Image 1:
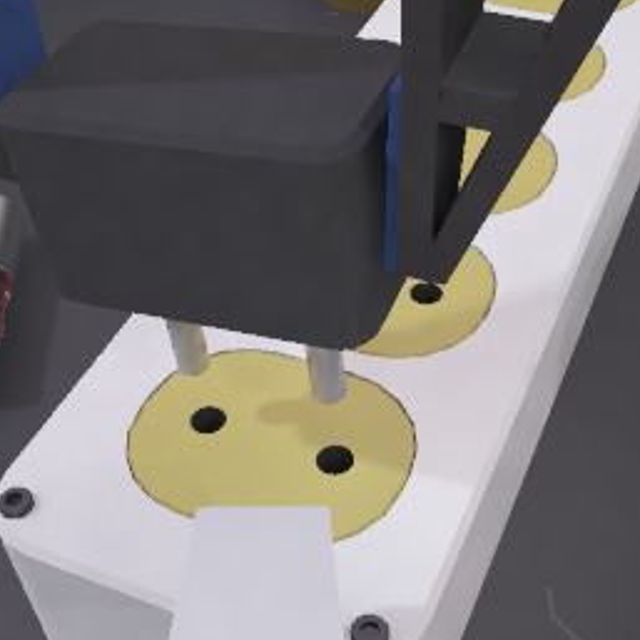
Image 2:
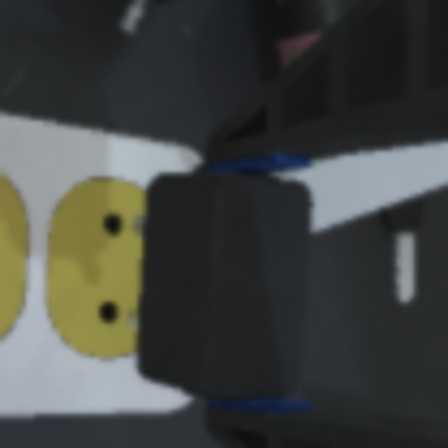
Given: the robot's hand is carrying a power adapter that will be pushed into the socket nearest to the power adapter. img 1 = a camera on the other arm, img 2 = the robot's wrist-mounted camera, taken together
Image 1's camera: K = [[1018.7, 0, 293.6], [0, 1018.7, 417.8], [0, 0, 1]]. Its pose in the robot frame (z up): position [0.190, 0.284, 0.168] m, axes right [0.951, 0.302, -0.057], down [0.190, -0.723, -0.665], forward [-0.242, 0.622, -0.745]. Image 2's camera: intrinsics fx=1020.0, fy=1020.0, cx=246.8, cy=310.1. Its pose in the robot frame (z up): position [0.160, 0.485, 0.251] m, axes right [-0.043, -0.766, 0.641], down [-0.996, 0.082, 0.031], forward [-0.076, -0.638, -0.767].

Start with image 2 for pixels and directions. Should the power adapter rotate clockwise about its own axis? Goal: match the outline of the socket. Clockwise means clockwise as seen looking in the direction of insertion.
yes
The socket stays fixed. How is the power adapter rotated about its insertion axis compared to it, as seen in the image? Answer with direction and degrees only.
counterclockwise 2 degrees
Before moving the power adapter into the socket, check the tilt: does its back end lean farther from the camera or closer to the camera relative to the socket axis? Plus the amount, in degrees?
1° closer
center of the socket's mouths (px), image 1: (270, 439)
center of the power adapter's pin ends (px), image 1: (260, 380)
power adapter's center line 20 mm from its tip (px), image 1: (235, 253)
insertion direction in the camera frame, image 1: [0.06, 0.66, 0.75]
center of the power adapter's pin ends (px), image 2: (136, 271)
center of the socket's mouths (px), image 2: (111, 268)
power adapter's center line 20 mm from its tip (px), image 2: (192, 279)
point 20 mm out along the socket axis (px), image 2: (164, 268)
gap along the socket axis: 10.6 mm
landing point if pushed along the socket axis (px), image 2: (108, 271)
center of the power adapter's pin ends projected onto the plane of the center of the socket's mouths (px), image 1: (267, 434)
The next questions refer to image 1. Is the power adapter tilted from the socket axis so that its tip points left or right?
right
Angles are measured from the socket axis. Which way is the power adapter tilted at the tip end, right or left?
Right
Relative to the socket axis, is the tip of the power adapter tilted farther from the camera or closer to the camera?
closer
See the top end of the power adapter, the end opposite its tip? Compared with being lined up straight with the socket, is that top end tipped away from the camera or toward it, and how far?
Away from the camera, 3 degrees.
